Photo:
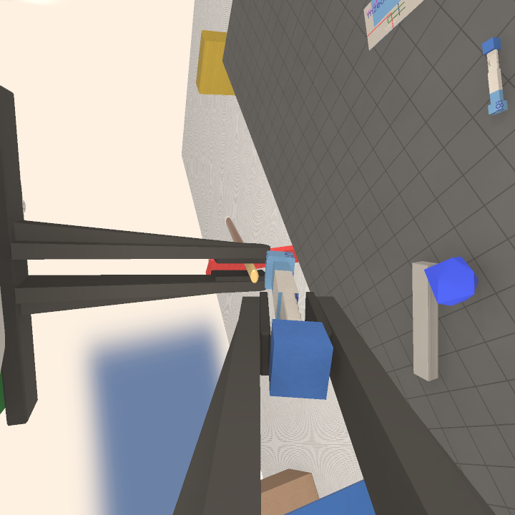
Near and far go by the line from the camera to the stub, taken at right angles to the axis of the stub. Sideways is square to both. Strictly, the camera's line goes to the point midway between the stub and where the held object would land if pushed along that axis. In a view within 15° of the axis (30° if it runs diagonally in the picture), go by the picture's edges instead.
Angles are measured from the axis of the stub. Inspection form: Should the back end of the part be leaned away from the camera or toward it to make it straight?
The back end should be leaned 5° away from the camera.
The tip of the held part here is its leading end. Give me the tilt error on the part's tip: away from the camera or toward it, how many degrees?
Away from the camera, 5°
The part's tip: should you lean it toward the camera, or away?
toward
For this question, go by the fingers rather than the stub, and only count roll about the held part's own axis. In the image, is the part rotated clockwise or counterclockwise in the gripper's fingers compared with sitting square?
clockwise
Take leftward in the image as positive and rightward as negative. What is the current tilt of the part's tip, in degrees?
-8°
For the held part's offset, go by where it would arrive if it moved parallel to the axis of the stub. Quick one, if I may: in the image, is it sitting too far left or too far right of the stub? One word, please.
right
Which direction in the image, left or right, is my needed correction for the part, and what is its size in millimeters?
Left, 8.9 mm
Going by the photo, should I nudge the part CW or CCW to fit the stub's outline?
Nudge it 4° CCW.
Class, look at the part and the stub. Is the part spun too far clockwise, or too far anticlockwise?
clockwise
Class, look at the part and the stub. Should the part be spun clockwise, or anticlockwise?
anticlockwise
